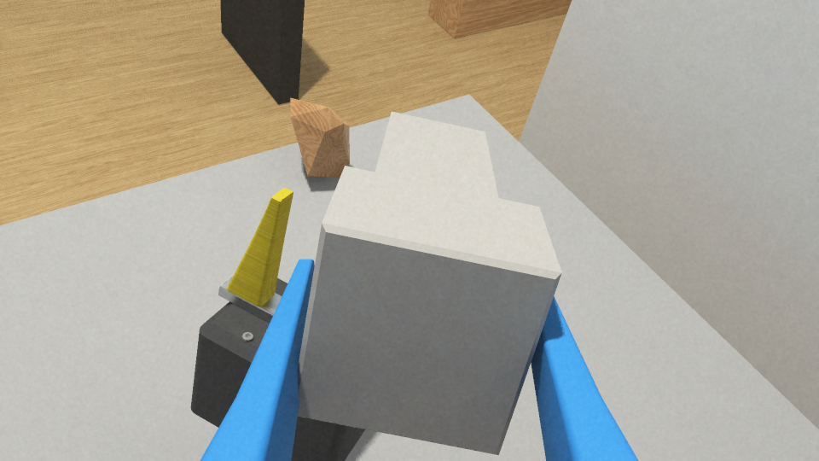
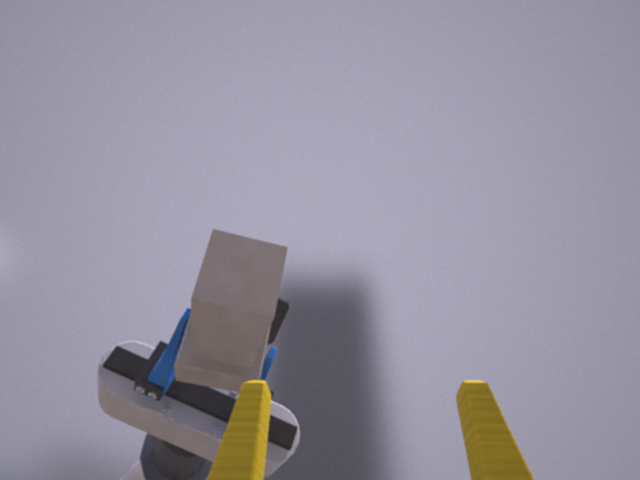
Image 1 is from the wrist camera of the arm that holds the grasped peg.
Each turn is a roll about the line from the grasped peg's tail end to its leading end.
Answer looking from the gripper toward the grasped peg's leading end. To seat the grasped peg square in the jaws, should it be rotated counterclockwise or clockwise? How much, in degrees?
12.3° counterclockwise
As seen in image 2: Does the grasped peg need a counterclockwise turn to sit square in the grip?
No
